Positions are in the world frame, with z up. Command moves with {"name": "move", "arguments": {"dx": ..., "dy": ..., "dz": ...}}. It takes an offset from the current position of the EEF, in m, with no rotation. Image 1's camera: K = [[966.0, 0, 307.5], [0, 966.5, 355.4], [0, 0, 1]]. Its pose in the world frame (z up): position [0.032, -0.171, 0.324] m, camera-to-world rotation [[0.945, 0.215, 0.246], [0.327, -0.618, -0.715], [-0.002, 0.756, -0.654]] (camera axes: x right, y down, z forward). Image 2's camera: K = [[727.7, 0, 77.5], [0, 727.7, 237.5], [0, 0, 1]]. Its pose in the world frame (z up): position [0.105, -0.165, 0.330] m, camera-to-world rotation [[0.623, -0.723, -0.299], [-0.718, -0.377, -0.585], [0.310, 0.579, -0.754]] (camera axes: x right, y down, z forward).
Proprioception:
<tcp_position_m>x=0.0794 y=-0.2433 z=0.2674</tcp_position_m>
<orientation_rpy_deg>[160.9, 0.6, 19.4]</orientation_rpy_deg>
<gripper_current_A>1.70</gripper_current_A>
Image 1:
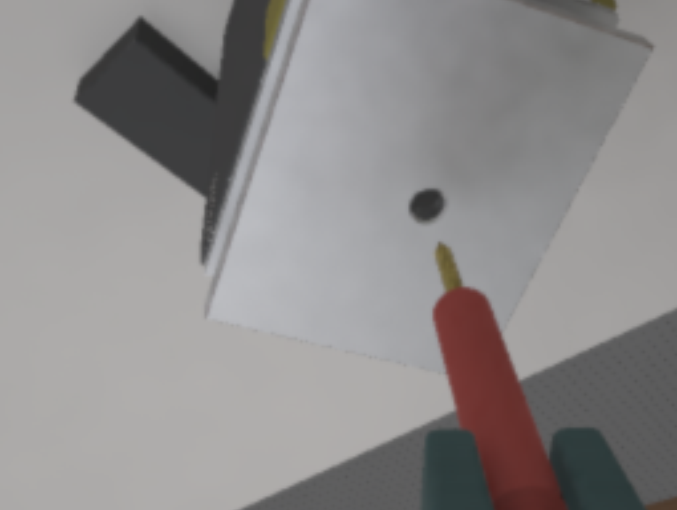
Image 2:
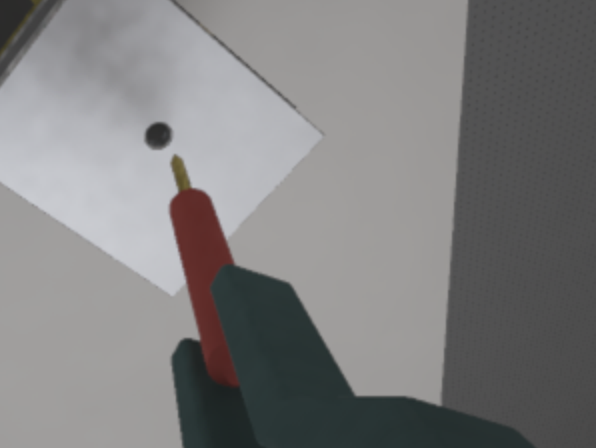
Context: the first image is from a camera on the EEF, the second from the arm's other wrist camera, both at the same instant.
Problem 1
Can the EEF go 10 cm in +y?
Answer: {"name": "move", "arguments": {"dx": 0.0000, "dy": 0.1000, "dz": 0.0000}}
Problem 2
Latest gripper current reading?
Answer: 1.70 A
